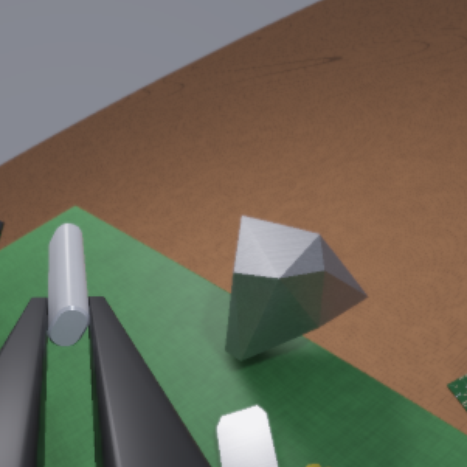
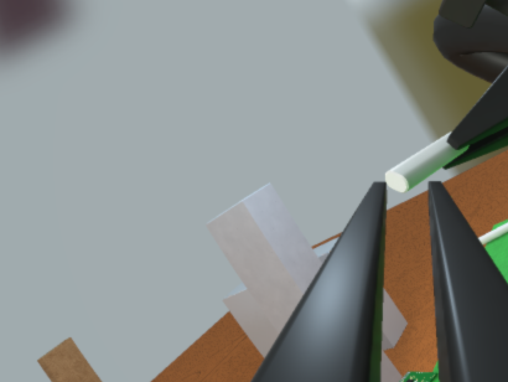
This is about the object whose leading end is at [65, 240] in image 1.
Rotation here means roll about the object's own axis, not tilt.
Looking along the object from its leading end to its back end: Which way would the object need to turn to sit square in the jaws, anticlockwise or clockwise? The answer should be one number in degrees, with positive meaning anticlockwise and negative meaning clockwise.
-26.3
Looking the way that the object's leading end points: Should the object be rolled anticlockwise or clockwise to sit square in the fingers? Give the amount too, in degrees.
26.3 deg anticlockwise
